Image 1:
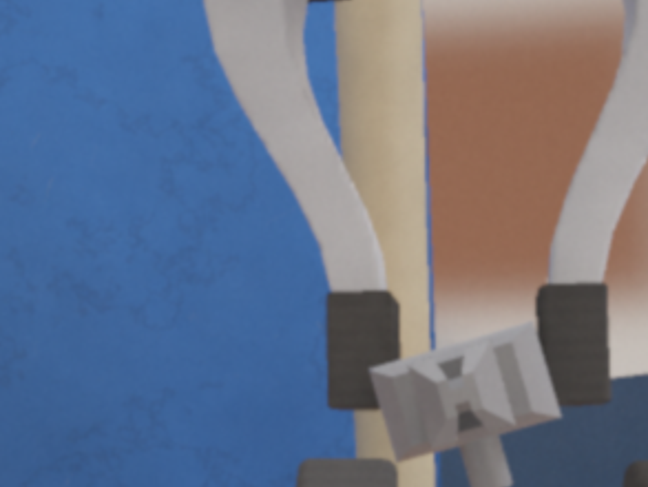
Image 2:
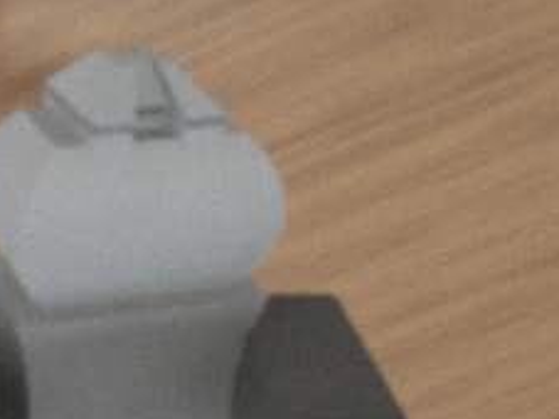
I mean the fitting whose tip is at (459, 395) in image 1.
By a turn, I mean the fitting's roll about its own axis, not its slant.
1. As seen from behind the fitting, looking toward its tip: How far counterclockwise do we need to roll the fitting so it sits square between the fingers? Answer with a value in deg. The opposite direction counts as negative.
14.8
